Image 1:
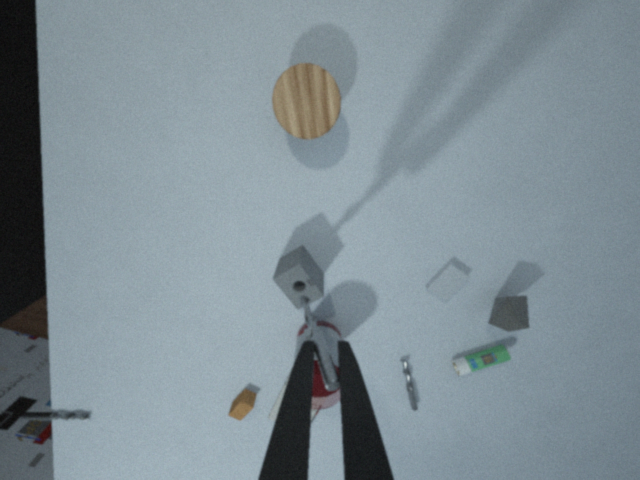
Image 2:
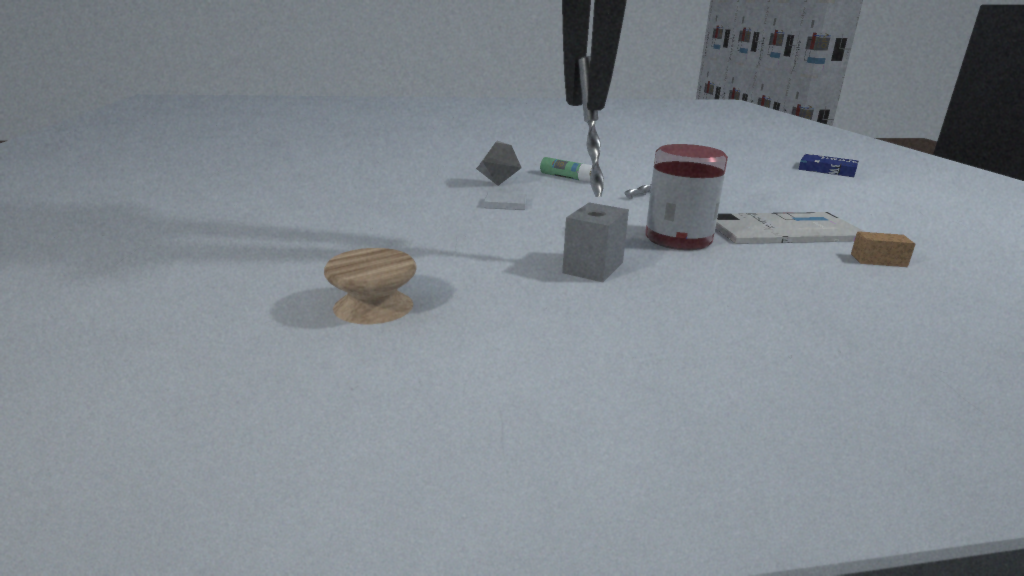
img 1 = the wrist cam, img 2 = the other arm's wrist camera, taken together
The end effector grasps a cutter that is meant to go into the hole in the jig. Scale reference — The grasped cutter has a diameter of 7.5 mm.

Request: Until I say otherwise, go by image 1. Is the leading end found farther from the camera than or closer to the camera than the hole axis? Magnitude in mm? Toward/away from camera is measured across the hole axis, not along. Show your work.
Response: Image 1: leading end at (303, 297), hole at (299, 286)
Image 2: leading end at (598, 196), hole at (595, 213)
Let g be the gap along the axis, d the offset away from image 1's camera, and s the offset to the right in image 1
s ≈ 4.3 mm
In image 1 it looks 7.1 mm out along the axis: 0.57 g + 0.82 d - 0.02 s = 7.1
In image 2 it looks 9.1 mm out along the axis: 0.95 g + 0.15 d + 0.26 s = 9.1
Solving: g = 7.9 mm, d = 3.3 mm
Answer: 3.3 mm farther

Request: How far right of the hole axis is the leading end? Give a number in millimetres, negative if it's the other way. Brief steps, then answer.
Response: Leading end at (303, 297), hole at (299, 286)
Gap along the axis ≈ 7.9 mm
Pushed straight in, it lands at (304, 291)
Its miss has a component of 5.9 px right
Scale that way ≈ 1.36 px/mm
Offset = 5.9 / 1.36 = 4.3 mm
Answer: +4.3

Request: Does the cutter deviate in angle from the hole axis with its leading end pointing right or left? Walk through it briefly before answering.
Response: Leading end at (303, 297)
50 mm back along its center line: (321, 350)
If it were straight, that would be at (296, 354)
The difference has a component of 24.3 px right
At about 1.84 px/mm, that's 24.3 / 1.84 = 13.2 mm
Its back end leans asin(13.2 / 50) = 15° that way, so its leading end points left
Answer: Left

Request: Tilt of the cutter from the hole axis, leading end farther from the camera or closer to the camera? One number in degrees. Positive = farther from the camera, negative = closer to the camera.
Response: +3
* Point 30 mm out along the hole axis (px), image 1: (295, 314)
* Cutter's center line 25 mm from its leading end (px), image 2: (594, 149)
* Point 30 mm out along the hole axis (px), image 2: (600, 157)
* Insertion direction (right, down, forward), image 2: [-0.03, 0.91, 0.42]
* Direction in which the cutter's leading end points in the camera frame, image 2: [0.12, 0.97, 0.20]
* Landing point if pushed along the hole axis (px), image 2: (597, 210)

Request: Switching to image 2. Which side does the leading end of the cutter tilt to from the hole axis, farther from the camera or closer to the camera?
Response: Closer

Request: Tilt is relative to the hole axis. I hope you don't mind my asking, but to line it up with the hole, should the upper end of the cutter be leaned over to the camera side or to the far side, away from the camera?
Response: Camera side
